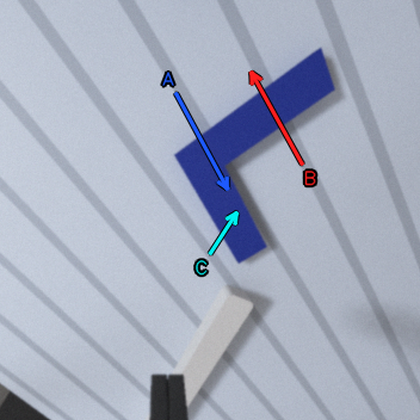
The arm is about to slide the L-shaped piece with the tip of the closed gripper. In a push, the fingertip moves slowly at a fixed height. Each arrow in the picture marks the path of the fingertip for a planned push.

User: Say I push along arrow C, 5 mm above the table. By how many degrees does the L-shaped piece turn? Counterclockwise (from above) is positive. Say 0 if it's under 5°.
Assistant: 13
